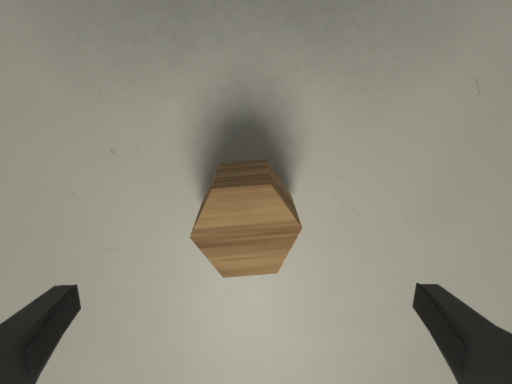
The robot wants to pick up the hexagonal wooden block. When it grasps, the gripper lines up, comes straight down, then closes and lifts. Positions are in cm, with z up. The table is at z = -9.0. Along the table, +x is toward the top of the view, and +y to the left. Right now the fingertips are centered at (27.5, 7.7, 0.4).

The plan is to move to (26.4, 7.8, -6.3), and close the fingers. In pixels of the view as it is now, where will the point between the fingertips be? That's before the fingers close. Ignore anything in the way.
(246, 235)

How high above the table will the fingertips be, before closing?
2.7 cm

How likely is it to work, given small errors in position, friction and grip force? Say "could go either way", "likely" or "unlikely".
could go either way
